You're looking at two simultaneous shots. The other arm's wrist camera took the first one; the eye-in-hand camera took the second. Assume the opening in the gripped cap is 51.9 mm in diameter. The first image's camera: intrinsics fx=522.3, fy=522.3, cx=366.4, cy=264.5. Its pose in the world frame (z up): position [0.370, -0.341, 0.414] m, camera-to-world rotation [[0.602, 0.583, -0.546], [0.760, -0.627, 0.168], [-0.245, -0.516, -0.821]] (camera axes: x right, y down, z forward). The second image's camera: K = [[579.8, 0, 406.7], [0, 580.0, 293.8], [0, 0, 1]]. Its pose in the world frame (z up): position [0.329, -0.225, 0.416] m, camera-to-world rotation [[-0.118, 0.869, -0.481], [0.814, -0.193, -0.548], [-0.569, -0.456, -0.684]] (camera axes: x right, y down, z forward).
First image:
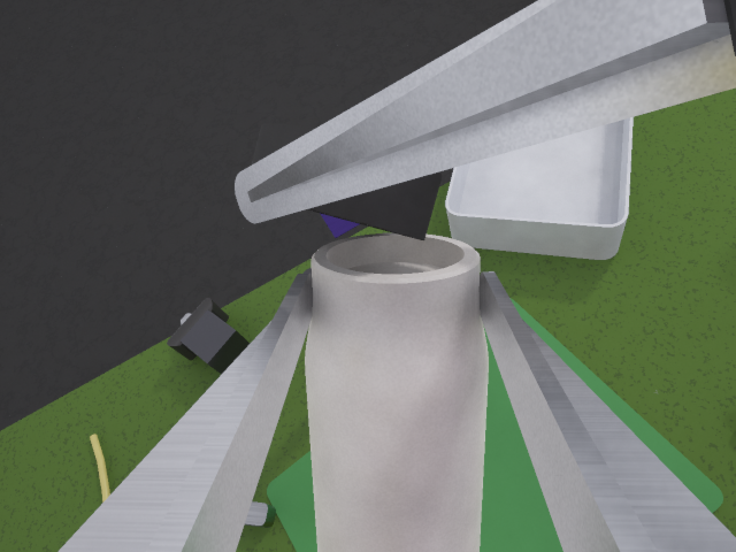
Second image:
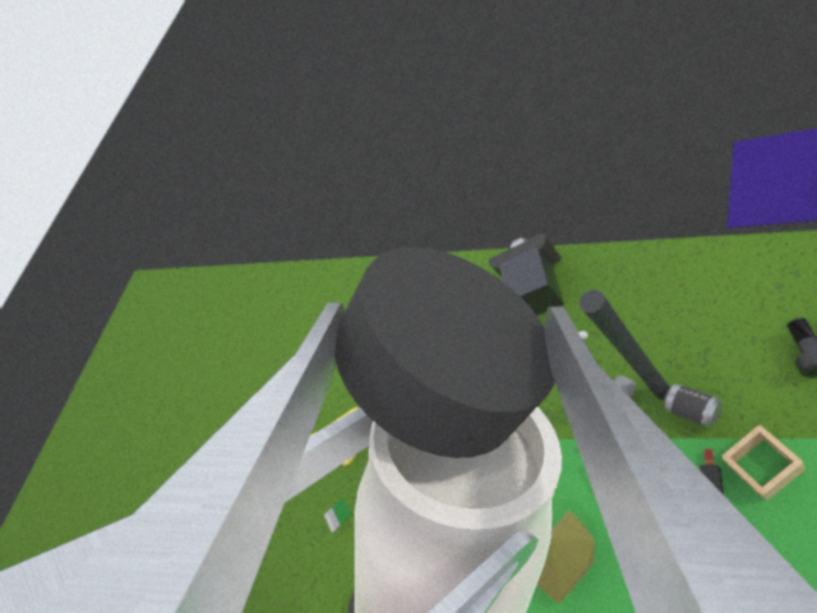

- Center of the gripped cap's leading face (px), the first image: [335, 217]
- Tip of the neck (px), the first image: [394, 252]
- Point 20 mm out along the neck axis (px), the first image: [394, 187]
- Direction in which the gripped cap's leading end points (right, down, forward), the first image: [-0.26, 0.96, 0.07]
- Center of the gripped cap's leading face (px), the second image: [429, 368]
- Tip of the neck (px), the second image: [465, 438]
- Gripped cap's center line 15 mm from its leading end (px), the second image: [454, 332]
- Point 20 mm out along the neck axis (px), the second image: [474, 386]
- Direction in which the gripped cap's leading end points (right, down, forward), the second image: [-0.41, 0.70, 0.59]
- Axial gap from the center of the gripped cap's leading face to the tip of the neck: 11 mm
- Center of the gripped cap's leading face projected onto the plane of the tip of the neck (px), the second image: [426, 395]
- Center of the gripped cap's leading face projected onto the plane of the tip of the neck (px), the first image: [337, 251]
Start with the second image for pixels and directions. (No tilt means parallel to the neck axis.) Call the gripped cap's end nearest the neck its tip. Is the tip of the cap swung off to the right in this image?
No.
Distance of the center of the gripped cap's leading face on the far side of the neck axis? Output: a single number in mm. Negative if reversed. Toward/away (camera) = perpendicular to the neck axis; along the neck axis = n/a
13
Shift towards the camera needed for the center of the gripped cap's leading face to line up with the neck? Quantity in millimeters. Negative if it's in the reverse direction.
13
